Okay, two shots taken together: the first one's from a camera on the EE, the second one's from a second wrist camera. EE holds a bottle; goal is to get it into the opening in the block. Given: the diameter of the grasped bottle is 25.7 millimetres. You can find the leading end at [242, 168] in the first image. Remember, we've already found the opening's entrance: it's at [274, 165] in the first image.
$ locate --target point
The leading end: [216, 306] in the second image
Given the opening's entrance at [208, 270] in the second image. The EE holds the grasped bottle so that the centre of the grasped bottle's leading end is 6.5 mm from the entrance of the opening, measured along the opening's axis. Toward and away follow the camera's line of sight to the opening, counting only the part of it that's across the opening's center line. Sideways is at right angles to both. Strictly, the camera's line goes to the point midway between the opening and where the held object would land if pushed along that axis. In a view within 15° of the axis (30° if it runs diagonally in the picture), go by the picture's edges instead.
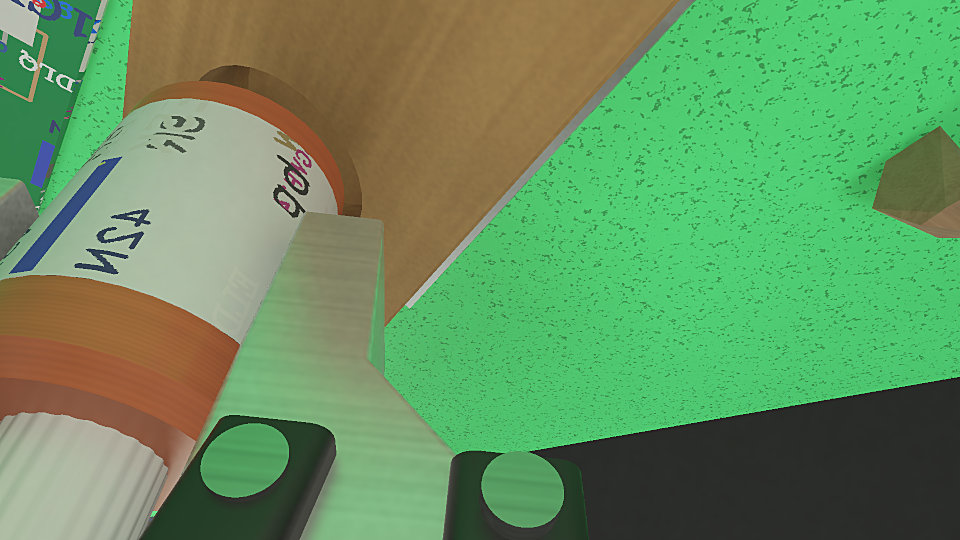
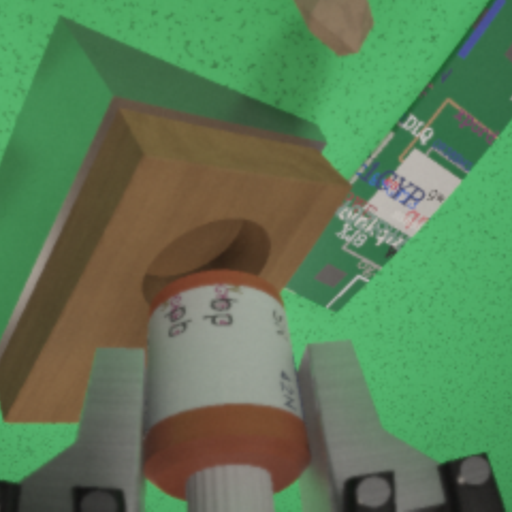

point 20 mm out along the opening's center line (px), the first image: [159, 254]
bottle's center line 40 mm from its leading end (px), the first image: [66, 487]
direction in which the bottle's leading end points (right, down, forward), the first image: [0.07, -0.72, 0.69]
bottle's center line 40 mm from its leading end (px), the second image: [229, 495]
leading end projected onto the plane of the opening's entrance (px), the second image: [202, 283]
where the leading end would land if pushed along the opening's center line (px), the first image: [276, 143]
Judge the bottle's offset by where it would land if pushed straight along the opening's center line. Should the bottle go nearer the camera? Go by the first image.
No
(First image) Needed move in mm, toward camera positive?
-3.4 mm
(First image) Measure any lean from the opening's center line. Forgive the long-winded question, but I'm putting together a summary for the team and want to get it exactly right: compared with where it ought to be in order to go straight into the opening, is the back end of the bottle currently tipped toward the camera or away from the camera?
Toward
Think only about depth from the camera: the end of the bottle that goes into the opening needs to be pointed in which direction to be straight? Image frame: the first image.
Toward the camera
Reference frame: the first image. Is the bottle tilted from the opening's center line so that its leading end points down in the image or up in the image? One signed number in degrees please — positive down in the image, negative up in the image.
-16
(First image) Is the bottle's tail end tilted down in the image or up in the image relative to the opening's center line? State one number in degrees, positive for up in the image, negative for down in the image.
-16
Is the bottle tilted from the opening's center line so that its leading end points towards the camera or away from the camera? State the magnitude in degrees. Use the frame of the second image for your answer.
away, 10 degrees
